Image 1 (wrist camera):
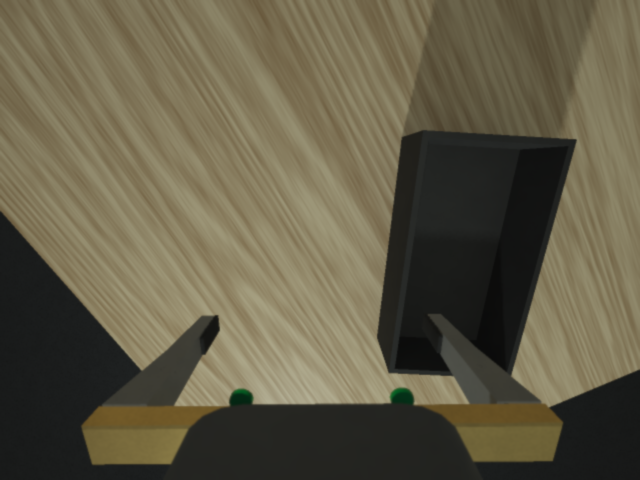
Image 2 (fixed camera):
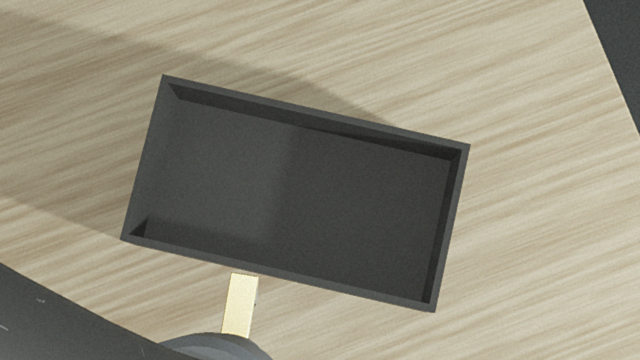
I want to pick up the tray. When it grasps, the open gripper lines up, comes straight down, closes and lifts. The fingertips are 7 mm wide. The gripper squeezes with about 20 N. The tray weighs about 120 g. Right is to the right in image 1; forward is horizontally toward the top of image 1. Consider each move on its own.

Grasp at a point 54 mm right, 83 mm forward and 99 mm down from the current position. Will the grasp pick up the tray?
No

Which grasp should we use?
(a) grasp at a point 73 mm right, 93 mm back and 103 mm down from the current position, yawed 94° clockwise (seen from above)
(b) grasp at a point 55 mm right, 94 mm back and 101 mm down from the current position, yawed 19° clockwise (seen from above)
(a)

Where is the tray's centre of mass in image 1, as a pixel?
(452, 255)

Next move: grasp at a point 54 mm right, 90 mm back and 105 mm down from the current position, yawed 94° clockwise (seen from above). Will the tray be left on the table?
Yes.

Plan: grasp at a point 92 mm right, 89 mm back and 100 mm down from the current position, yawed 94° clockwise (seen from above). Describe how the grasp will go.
It's held firmly, and lifts cleanly.

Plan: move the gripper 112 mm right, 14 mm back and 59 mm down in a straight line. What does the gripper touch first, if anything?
Nothing

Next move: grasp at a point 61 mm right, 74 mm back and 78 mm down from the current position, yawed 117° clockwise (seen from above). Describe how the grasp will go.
The fingers miss it, and close on air.

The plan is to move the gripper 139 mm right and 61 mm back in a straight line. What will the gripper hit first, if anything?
Nothing

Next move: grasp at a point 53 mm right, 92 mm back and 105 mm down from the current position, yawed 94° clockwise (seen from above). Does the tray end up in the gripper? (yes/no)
no

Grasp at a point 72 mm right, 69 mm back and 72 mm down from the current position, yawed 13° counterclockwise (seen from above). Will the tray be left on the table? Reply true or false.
true

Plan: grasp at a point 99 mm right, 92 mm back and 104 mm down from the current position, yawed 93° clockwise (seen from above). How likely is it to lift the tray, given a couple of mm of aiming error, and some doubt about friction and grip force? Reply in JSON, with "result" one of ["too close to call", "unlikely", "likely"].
{"result": "likely"}
